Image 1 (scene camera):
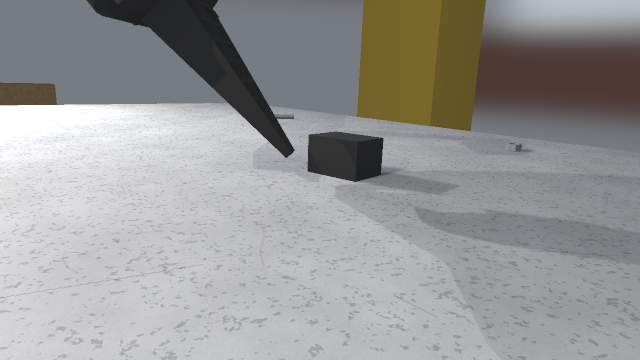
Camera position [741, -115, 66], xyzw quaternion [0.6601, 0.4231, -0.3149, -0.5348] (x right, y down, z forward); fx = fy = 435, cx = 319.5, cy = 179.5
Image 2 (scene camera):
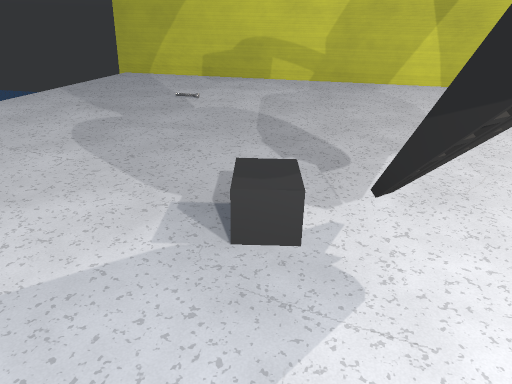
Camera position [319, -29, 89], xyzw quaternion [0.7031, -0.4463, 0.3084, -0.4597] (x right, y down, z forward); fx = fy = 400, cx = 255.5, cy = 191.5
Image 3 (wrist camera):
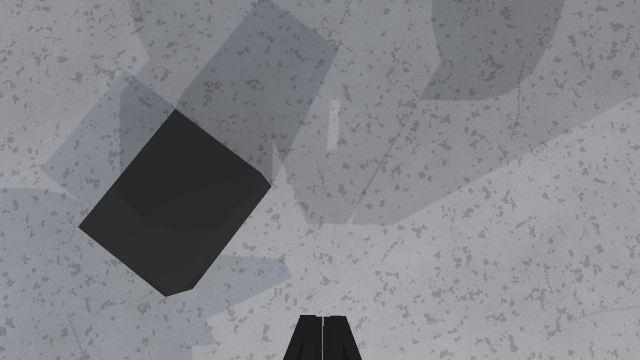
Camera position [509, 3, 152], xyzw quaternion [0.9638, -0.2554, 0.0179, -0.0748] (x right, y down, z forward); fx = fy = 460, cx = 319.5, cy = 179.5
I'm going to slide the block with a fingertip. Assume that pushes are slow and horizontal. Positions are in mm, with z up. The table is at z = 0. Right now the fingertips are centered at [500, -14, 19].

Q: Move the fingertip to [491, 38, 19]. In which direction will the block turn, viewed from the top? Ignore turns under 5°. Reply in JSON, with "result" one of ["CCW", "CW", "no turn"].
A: {"result": "CCW"}

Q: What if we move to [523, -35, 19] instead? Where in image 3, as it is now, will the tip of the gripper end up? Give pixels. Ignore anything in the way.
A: [433, 345]
